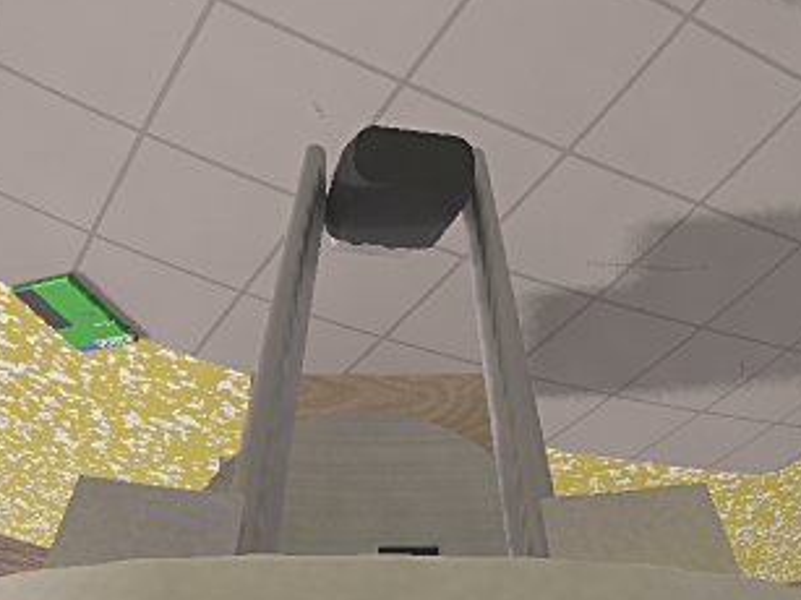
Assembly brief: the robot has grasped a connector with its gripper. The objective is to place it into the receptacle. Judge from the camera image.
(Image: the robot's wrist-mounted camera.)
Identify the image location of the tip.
(369, 242)
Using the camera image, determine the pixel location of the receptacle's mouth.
(408, 556)
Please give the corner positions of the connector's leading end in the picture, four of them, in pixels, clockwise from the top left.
(333, 224), (406, 233), (405, 259), (331, 251)
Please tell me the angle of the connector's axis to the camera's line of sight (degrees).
20
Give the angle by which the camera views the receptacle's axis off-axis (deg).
18
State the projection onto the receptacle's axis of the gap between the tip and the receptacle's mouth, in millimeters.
71.0
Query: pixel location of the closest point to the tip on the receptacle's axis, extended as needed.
(415, 400)
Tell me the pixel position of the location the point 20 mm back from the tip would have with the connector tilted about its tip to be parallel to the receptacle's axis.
(367, 155)
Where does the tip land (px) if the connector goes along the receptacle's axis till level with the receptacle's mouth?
(374, 437)
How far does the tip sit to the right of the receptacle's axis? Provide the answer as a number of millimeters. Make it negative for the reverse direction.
-7.0
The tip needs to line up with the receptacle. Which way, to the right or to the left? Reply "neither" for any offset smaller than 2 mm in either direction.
right
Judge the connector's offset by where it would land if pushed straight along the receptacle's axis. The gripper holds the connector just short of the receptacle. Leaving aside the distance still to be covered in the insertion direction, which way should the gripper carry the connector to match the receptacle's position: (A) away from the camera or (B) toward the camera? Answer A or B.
B
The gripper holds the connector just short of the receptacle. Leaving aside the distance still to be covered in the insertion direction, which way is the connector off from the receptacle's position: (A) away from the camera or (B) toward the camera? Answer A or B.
A
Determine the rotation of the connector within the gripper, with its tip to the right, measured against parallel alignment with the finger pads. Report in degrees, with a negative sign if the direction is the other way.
-11
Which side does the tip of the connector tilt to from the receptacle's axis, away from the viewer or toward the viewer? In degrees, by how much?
22 deg away
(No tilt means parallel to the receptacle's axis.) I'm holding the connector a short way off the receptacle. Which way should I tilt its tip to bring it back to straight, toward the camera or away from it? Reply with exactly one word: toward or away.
toward
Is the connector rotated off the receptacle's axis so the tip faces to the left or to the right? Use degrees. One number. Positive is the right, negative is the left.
-10
